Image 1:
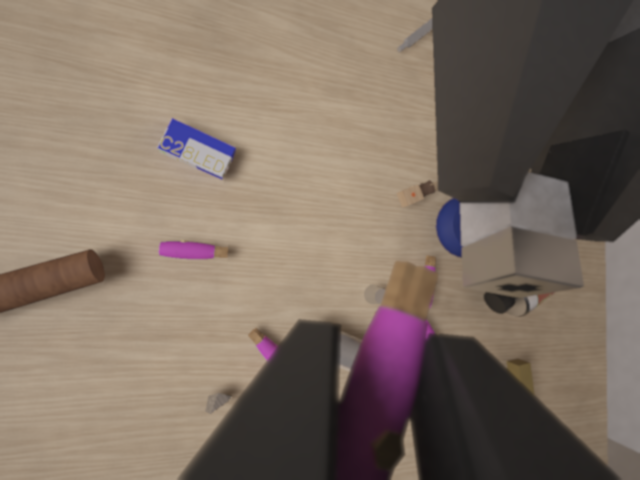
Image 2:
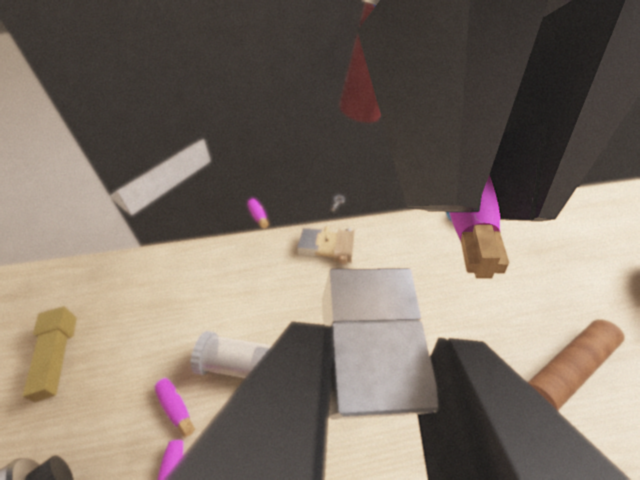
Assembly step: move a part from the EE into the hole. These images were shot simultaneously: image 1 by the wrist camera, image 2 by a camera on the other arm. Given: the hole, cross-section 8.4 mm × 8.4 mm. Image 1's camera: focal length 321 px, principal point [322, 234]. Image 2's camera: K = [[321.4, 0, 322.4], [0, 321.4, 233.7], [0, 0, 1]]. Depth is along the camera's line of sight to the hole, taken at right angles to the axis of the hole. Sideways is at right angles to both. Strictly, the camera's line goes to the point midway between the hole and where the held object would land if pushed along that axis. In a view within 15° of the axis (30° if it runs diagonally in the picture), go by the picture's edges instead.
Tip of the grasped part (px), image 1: [416, 268]
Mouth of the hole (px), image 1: [518, 288]
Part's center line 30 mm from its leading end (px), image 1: [364, 437]
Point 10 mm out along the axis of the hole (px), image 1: [522, 336]
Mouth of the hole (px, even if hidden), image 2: [362, 283]
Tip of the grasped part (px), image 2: [487, 268]
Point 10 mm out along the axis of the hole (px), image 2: [356, 241]
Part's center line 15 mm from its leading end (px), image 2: [475, 217]
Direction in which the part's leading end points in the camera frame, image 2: [-0.14, 0.74, -0.66]
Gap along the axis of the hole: 1 mm
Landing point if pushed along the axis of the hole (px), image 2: [489, 274]
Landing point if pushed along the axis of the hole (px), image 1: [416, 262]
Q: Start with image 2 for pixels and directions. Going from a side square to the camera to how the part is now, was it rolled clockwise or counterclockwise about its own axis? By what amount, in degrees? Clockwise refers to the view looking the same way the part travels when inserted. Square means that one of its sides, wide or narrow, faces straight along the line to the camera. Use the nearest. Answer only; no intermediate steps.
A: Counterclockwise, 18°
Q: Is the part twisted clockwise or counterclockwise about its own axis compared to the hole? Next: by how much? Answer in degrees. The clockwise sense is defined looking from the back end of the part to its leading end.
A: Clockwise, 15°
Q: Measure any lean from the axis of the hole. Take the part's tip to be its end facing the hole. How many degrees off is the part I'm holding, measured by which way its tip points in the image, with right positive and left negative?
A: -7°
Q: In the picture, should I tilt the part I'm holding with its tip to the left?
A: No
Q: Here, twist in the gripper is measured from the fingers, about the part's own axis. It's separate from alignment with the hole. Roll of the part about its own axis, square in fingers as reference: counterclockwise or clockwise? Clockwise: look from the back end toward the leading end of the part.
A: Clockwise
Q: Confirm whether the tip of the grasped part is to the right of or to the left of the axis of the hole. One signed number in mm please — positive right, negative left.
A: 25
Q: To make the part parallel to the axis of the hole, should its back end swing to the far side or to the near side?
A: Near side
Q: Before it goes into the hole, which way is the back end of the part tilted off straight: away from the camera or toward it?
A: The back end is tilted 14° away from the camera.
